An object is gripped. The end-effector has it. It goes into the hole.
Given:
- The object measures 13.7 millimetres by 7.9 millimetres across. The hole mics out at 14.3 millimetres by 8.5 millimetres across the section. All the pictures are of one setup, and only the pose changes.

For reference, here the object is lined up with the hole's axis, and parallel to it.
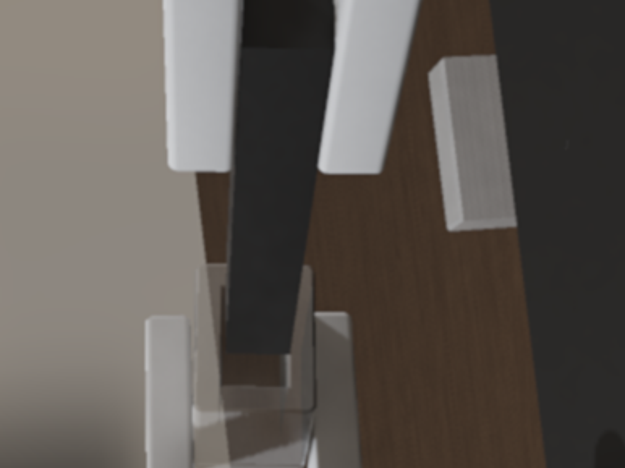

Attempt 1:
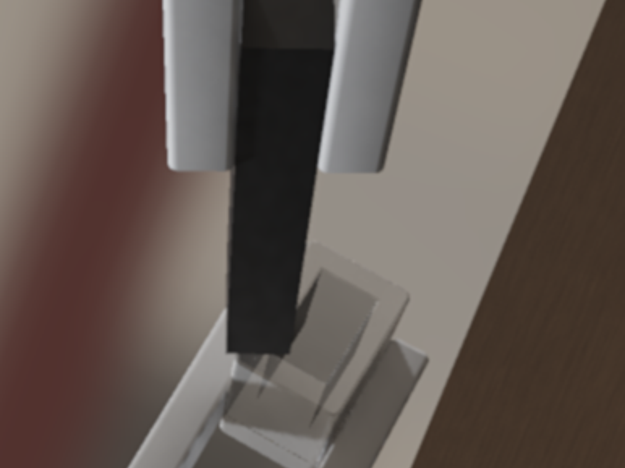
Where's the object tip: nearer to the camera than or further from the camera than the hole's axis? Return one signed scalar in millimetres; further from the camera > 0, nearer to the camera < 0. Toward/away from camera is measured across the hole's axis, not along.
-5.3

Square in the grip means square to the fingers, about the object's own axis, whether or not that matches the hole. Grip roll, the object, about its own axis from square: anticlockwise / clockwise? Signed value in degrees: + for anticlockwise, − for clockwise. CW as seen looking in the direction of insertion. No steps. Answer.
0

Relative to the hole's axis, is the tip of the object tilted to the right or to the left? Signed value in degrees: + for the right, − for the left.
4

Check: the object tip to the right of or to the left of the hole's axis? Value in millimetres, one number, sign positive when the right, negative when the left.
-8.9

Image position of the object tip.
(257, 304)

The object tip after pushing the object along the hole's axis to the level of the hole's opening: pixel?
(249, 341)

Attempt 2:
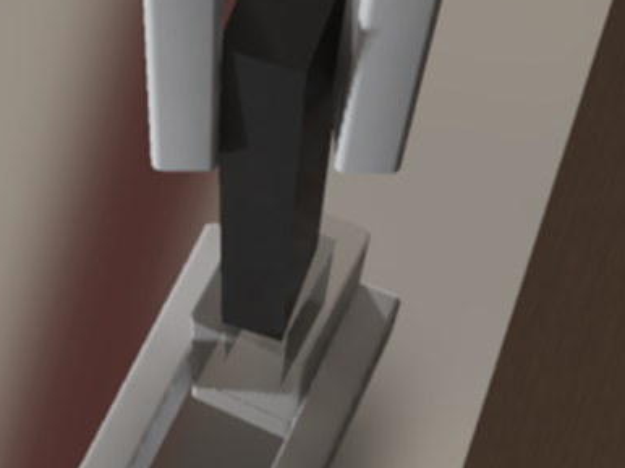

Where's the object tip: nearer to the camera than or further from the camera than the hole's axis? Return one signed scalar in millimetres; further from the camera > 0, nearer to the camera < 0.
-2.8

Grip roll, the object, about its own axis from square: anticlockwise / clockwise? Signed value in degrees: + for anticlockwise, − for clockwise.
-19

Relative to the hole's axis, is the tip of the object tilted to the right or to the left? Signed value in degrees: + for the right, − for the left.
1

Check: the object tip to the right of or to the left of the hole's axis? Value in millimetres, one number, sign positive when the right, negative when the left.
-1.3

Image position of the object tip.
(270, 284)

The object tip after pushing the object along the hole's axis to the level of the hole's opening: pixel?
(269, 292)

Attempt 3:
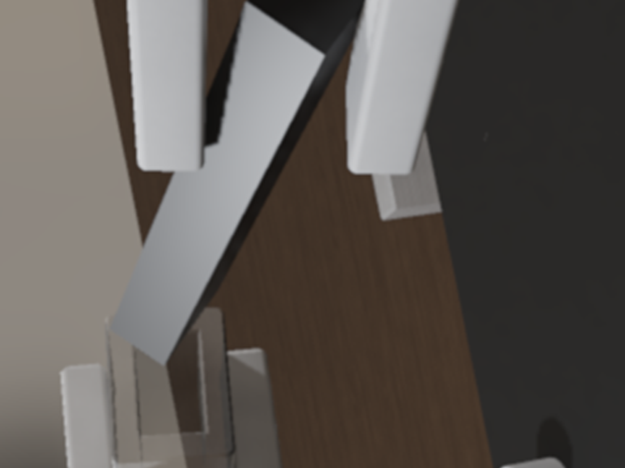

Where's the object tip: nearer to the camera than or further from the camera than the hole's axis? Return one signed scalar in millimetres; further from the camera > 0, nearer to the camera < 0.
4.6

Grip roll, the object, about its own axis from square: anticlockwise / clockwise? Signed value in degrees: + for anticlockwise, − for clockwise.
-29

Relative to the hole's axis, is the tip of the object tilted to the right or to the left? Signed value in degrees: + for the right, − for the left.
-16

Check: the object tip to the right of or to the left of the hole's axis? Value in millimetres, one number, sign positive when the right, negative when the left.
-0.2

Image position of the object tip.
(164, 309)

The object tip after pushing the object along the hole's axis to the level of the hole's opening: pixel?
(166, 350)

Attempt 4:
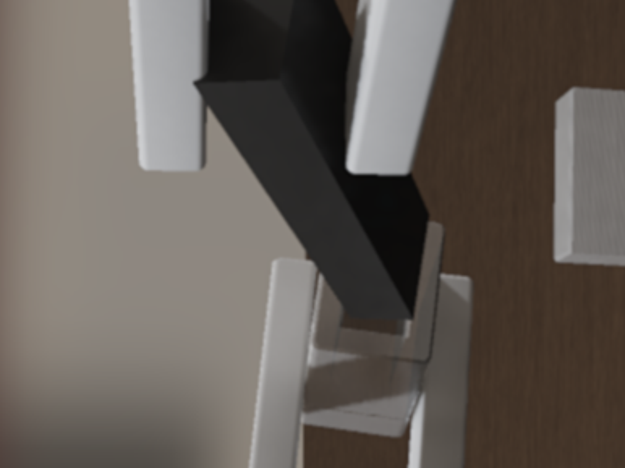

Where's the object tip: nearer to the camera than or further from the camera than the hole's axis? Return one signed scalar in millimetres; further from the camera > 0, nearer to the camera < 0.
-5.1

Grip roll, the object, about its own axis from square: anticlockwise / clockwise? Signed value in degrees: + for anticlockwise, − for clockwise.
-10

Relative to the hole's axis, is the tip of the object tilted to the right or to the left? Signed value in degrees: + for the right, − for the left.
19

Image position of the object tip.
(390, 266)

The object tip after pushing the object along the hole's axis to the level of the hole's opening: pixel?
(376, 317)

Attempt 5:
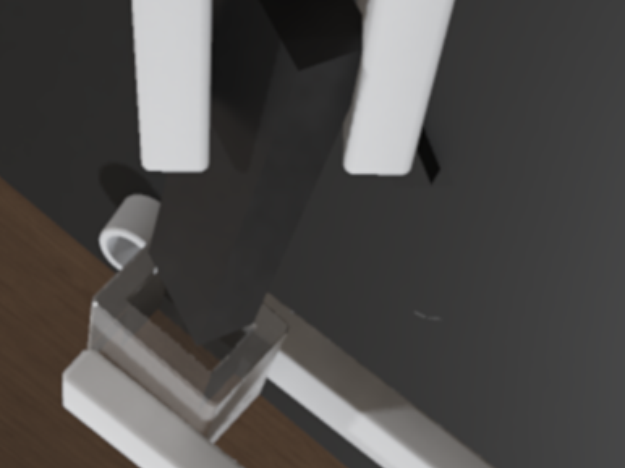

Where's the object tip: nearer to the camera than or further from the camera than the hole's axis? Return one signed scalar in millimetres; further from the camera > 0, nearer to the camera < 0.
0.0

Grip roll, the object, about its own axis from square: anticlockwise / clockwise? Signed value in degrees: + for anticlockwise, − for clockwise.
27

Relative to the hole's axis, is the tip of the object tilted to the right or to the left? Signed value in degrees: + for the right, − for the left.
-2

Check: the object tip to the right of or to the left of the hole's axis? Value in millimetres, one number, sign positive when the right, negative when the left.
0.2

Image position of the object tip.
(200, 288)

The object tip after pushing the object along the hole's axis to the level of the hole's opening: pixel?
(193, 313)

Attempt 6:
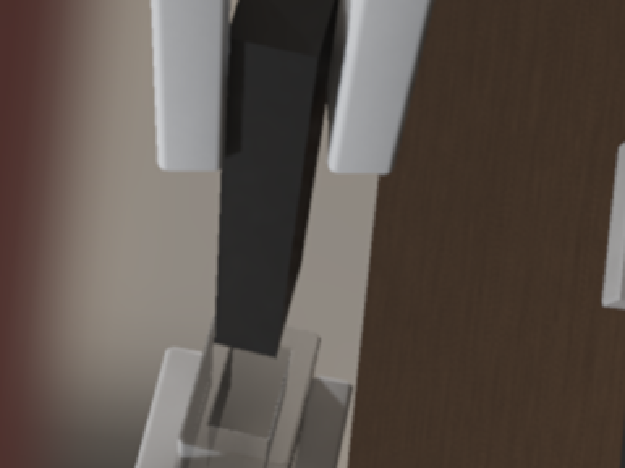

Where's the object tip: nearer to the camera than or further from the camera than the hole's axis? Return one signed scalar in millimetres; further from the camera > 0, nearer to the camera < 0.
-0.1

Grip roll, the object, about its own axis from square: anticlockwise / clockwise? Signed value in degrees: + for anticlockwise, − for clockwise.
-14

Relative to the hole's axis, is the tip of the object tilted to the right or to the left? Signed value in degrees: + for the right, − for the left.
0

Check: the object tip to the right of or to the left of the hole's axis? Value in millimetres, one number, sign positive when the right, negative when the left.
0.0

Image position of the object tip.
(258, 302)

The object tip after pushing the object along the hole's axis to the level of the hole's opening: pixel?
(250, 386)

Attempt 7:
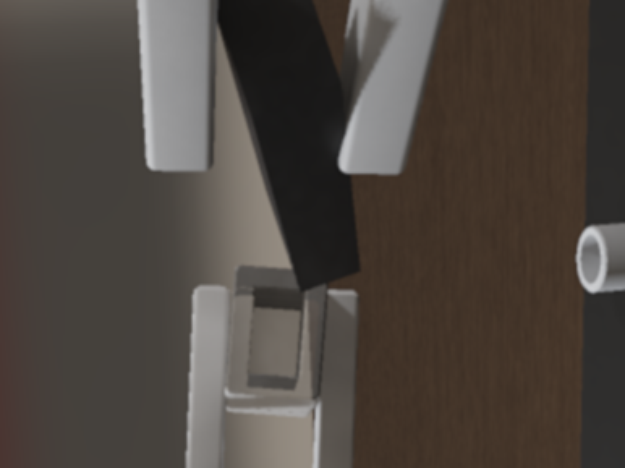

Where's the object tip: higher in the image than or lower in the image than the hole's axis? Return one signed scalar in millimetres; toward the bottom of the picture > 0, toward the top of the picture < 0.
-2.2

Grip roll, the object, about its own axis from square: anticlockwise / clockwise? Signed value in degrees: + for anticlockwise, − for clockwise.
19

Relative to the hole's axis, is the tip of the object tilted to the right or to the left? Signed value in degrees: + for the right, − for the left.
8

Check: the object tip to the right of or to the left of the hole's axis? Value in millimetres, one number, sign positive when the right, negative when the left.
2.4

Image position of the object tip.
(313, 231)

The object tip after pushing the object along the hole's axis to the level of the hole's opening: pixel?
(291, 318)
